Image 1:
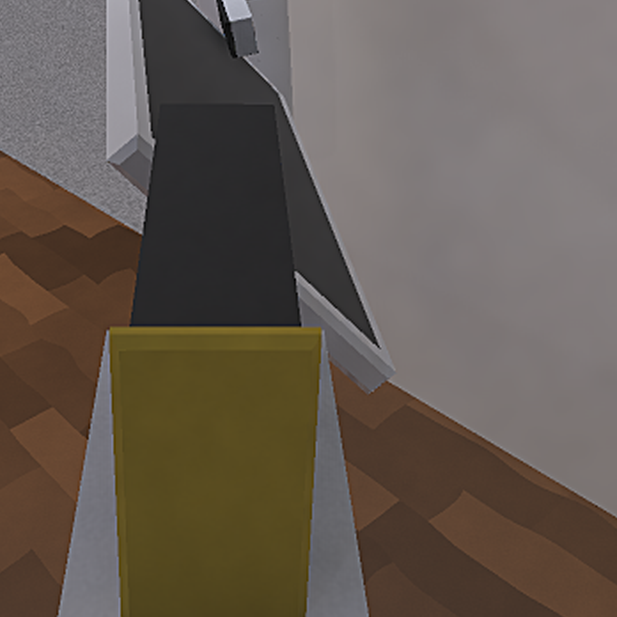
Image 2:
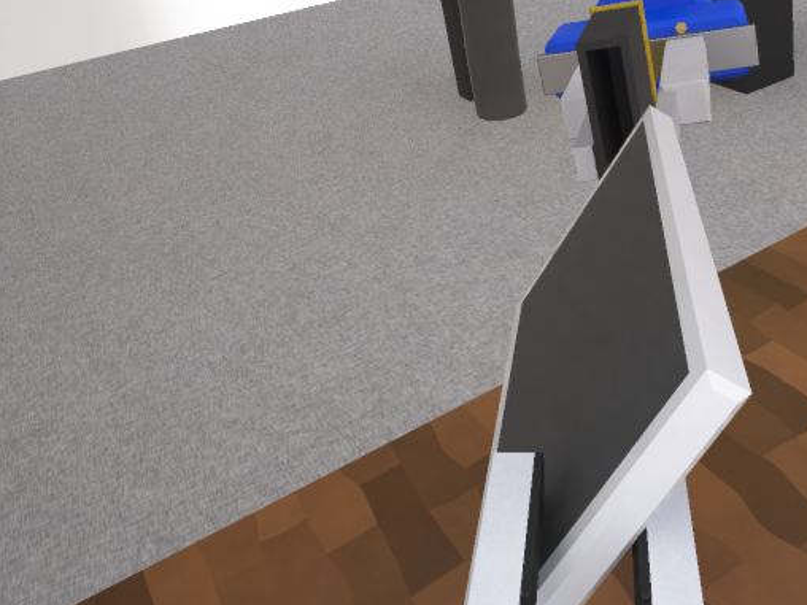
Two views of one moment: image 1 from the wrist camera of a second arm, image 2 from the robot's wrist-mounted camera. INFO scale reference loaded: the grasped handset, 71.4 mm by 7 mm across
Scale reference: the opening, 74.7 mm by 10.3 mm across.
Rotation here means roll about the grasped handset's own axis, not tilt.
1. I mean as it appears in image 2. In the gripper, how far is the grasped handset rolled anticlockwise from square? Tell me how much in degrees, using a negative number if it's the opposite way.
-31

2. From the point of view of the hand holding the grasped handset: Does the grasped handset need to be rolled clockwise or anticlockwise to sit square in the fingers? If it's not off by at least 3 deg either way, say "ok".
Anticlockwise
